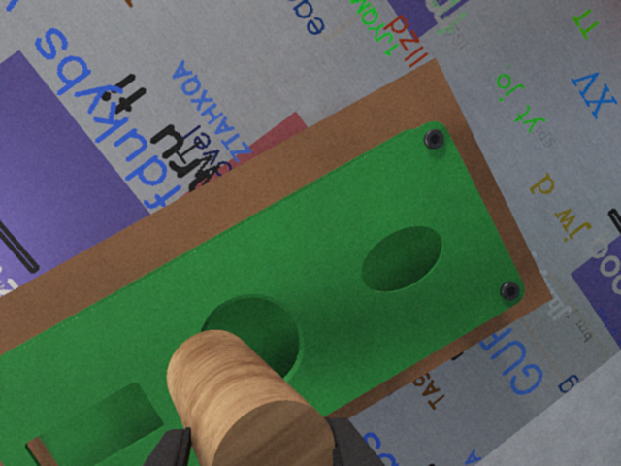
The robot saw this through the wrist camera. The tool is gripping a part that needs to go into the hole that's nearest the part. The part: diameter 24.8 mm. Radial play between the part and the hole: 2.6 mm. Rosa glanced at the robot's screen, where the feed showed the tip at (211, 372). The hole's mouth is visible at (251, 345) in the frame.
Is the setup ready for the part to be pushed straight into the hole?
Not yet. Swing the part's back end 17° left and 3° away from the camera, pivoting on its tip. Shift the part 11.0 mm right and 5.0 mm towards the camera. Then push it straight in.
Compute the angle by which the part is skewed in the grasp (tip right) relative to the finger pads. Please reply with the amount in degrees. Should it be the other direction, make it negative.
-17
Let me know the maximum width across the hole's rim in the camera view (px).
98
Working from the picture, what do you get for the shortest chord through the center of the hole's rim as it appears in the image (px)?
93
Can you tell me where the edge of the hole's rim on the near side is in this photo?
(257, 298)
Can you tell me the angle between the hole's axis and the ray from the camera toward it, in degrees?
18
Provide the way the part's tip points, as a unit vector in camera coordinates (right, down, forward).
[-0.40, -0.07, 0.92]
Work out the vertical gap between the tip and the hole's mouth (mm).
12.1
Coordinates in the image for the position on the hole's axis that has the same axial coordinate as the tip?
(251, 358)
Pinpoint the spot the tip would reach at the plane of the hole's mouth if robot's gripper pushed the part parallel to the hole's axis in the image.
(214, 358)
